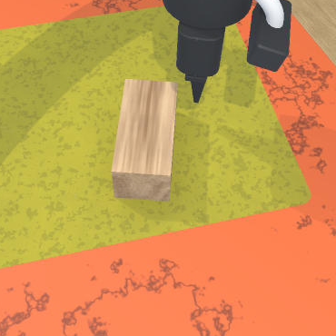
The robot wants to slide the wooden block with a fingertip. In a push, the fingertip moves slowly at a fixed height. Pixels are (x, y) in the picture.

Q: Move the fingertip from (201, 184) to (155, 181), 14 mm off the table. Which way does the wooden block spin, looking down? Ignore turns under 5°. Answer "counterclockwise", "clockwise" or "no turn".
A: clockwise
